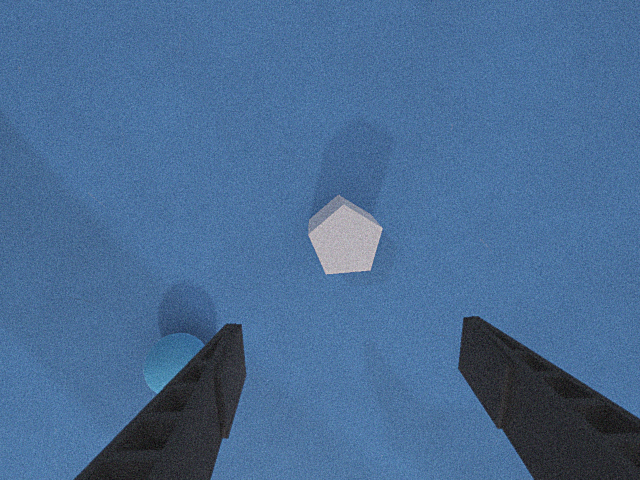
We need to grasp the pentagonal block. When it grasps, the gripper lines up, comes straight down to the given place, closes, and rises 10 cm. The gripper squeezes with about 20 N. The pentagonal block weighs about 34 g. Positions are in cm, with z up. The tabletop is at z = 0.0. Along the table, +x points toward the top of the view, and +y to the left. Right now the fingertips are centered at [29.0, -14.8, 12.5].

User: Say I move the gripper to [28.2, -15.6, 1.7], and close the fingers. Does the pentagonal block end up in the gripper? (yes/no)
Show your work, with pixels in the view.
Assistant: Open fingertips: [293, 256] and [396, 253]
Their height above the table: 1.7 cm
Way in: clear.
The fingers overlap it by 2.0 cm from their tips.
Width at the pads: 3.1 cm
Once gripped, the pads press on it about 20° from head-on.
Weight: about 34 g
Center of mass: [343, 234], 1.3 cm horizontally from the middle of where it's gripped
The pads can hold that.
Answer: yes

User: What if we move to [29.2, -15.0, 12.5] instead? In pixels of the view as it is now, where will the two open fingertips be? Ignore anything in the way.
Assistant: [253, 343] and [470, 337]

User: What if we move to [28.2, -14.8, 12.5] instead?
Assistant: [246, 375] and [456, 368]

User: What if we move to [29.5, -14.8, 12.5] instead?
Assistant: [243, 333] and [461, 327]

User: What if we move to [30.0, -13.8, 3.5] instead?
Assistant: [258, 236] and [373, 233]

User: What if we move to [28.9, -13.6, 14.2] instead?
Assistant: [180, 396] and [440, 388]

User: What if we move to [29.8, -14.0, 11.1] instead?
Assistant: [226, 302] and [421, 296]

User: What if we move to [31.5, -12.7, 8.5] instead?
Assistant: [203, 230] and [367, 225]

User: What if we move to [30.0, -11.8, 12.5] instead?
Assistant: [131, 318] and [355, 311]
